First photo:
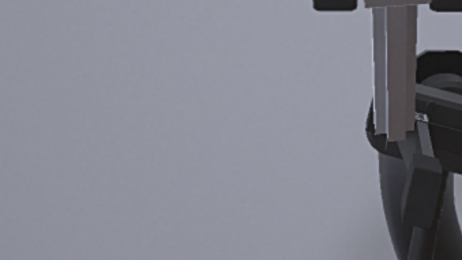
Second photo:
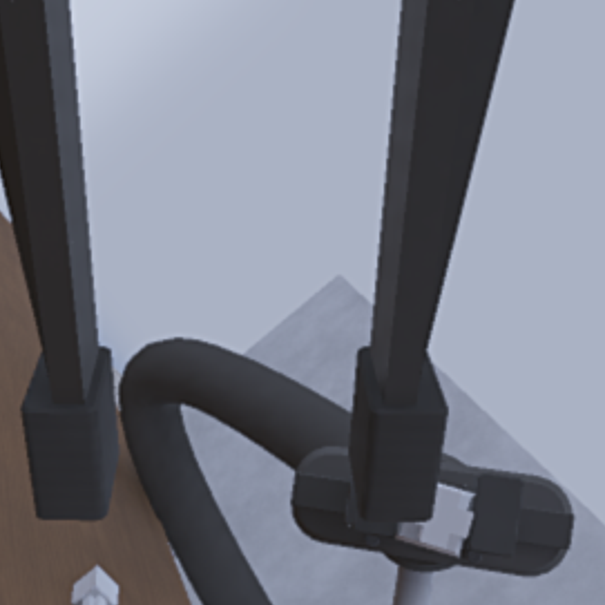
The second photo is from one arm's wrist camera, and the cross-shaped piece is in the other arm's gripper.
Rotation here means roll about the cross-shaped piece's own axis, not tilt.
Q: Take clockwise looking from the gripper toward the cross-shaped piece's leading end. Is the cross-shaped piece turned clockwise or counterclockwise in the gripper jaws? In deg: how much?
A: 8° counterclockwise
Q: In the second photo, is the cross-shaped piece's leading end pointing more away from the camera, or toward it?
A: toward
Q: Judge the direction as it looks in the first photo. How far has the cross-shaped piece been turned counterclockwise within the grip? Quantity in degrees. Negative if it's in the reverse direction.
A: +8
